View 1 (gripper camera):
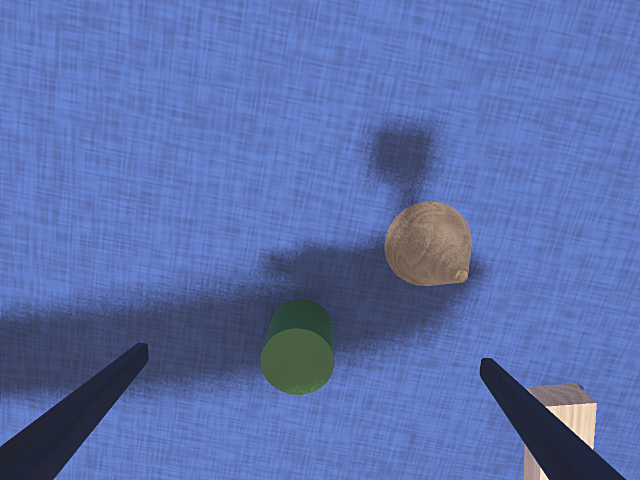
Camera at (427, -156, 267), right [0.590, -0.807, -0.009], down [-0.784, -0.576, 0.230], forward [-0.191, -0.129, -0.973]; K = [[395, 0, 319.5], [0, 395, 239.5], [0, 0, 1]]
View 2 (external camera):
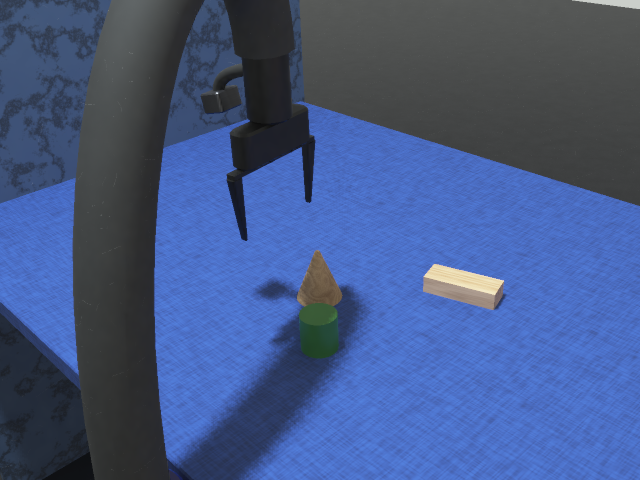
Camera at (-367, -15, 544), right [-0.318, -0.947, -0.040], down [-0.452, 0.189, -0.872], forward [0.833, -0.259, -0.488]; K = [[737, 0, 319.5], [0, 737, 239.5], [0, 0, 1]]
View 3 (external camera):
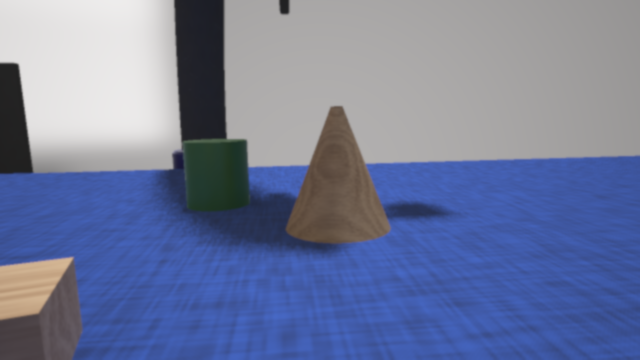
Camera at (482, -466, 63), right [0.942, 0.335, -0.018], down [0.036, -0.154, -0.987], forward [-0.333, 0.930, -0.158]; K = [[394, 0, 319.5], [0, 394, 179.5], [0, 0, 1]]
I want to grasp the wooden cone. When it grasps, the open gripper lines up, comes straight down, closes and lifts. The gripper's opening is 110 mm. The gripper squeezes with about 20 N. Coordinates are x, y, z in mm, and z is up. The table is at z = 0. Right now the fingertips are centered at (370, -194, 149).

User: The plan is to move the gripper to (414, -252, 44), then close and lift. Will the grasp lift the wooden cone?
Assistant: Yes
